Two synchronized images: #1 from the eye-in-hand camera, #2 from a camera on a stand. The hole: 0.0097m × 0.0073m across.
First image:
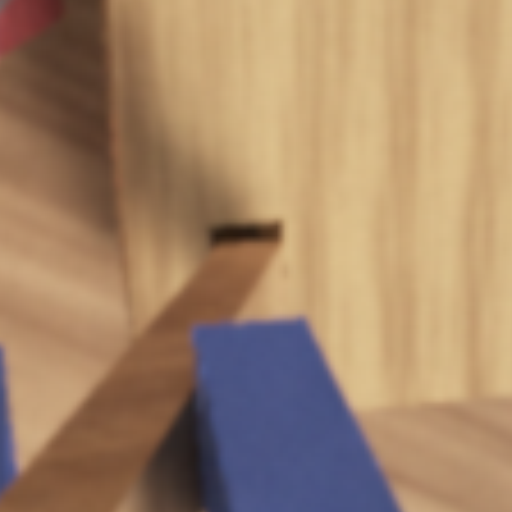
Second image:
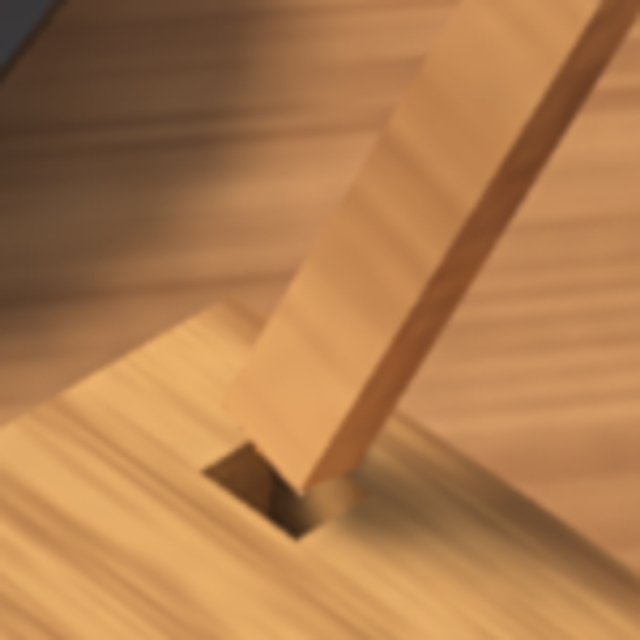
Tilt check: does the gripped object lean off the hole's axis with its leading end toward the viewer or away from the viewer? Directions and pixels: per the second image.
Away
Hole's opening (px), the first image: [247, 268]
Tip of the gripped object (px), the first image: [253, 287]
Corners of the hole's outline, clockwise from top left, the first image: [208, 226], [283, 219], [285, 308], [213, 315]
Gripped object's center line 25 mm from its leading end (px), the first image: [217, 343]
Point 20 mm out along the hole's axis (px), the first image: [277, 367]
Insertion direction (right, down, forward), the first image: [-0.06, -0.44, 0.90]
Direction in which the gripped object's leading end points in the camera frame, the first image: [0.19, -0.18, 0.96]
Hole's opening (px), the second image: [285, 482]
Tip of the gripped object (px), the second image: [286, 439]
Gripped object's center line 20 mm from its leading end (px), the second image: [409, 238]
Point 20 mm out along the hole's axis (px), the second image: [301, 257]
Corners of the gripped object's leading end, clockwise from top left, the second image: [217, 407], [277, 384], [355, 470], [296, 495]
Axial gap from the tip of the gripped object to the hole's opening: 3.9 mm
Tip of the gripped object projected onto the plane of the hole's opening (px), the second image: [283, 481]
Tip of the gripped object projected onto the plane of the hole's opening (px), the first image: [247, 269]
